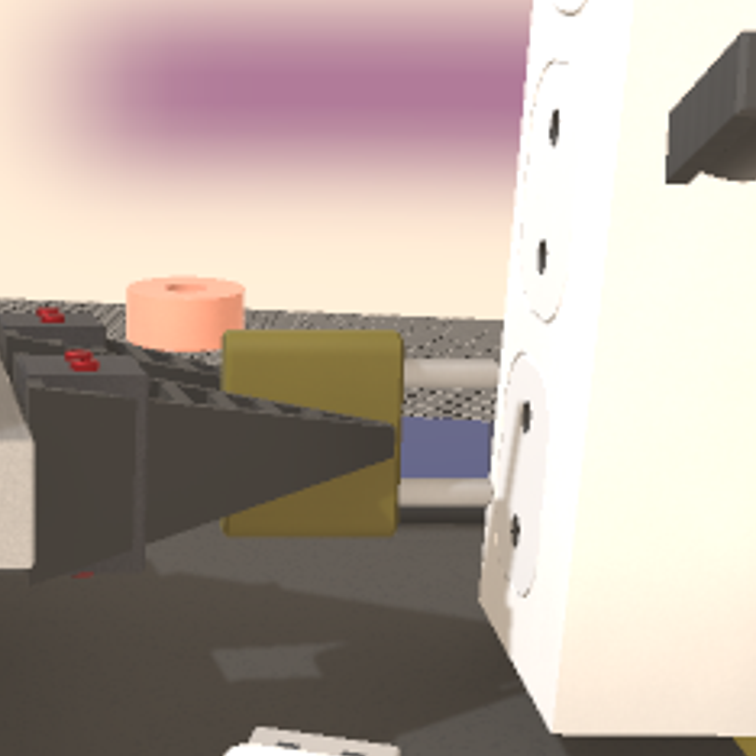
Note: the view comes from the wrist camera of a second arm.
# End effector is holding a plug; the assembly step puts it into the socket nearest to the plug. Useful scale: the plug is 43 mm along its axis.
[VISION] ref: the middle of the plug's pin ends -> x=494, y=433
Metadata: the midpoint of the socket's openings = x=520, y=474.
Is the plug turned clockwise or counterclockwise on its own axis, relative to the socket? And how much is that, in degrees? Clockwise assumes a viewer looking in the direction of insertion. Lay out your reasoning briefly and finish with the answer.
Across its tip, its midline runs from x=490, y=505 to x=497, y=359
Matched to the socket, that would run from x=488, y=502 to x=500, y=361
So it's rolled about 9° counterclockwise
Answer: counterclockwise, 9 degrees
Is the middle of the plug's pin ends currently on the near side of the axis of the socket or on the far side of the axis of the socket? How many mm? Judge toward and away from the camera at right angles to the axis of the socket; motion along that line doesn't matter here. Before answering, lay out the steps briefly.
Tip at x=494, y=433, socket at x=520, y=474
Gap along the axis ≈ 4.6 mm
Pushed straight in, it lands at x=523, y=433
Its miss has a component of 1.6 px to the near side
Scale that way ≈ 1.55 px/mm
Offset = 1.6 / 1.55 = 1.0 mm
Answer: near side, 1.0 mm
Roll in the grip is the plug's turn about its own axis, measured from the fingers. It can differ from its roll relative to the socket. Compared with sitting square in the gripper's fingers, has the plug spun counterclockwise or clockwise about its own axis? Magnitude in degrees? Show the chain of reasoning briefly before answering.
Across its tip, its midline runs from x=490, y=505 to x=497, y=359
Square in the fingers, that would run from x=489, y=504 to x=499, y=360
So it's rolled about 4° counterclockwise
Answer: counterclockwise, 4 degrees
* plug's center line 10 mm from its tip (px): x=430, y=433
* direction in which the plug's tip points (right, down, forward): [1.00, 0.00, -0.03]
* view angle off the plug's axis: 77 degrees
